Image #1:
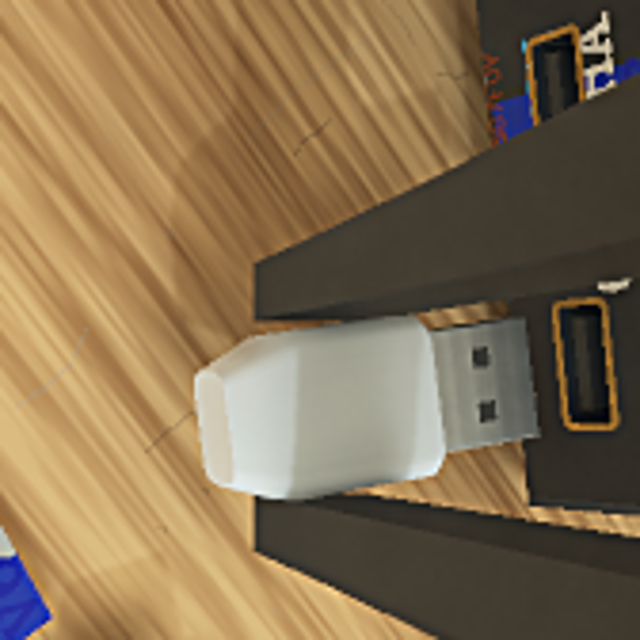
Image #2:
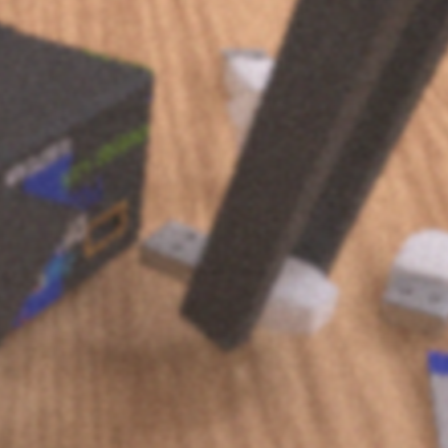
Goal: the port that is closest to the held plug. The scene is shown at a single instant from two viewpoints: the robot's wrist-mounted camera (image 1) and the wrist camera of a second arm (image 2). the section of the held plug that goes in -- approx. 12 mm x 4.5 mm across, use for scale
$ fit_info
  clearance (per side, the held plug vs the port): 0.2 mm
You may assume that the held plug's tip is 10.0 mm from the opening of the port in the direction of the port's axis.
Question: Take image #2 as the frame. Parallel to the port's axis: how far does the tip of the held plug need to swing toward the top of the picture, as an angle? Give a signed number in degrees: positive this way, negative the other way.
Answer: -4

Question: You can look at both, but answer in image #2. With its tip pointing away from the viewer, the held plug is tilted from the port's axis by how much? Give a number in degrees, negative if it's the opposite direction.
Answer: -4

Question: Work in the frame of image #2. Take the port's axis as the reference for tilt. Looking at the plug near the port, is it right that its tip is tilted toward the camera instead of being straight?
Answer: Yes
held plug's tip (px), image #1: (515, 376)
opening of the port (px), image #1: (584, 364)
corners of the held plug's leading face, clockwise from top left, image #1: (491, 318), (526, 315), (541, 436), (505, 434)
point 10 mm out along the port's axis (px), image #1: (509, 376)
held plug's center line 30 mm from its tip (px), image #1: (246, 423)
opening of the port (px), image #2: (105, 228)
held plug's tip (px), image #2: (153, 241)
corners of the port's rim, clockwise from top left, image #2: (88, 228), (123, 205), (121, 228), (86, 252)
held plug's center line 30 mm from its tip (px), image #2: (306, 304)
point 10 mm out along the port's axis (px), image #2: (153, 244)
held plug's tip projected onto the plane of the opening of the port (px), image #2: (105, 224)
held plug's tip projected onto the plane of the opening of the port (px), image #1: (591, 364)
